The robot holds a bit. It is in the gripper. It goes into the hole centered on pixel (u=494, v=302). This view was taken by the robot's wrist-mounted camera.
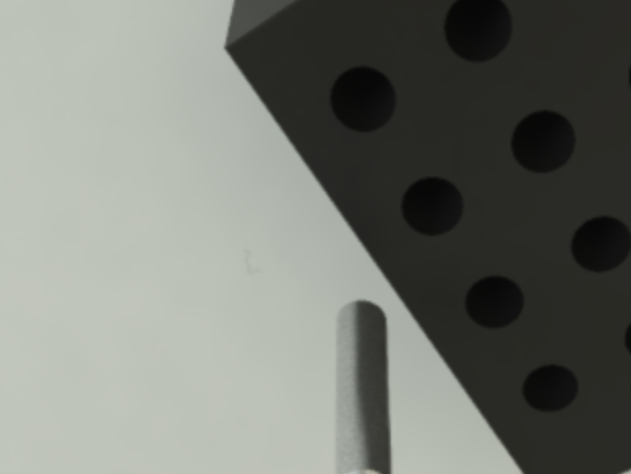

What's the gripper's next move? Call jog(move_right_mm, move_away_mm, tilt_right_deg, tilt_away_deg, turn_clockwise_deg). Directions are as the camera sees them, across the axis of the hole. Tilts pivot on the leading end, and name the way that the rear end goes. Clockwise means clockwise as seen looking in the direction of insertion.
jog(17.3, 4.3, -2, -2, 0)
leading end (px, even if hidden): (361, 319)
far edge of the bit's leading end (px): (362, 337)
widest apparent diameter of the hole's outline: 59 px
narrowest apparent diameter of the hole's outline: 52 px
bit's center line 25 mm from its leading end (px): (363, 445)
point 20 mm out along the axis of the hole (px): (500, 389)
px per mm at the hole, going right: 7.5
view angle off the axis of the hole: 31°
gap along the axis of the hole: 11 mm
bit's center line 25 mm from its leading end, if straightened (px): (355, 439)
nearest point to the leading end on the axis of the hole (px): (497, 347)
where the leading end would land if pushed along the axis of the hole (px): (363, 274)
